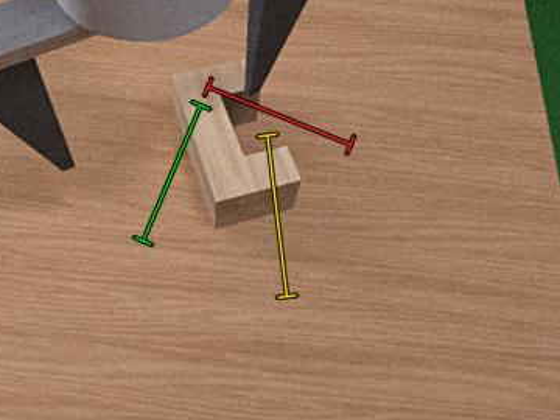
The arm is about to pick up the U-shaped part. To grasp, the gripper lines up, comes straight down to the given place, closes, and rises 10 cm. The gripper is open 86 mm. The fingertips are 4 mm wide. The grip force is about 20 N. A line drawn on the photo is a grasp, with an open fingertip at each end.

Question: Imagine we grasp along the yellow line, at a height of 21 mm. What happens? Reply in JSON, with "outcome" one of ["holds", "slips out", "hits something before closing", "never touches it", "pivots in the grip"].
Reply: {"outcome": "holds"}
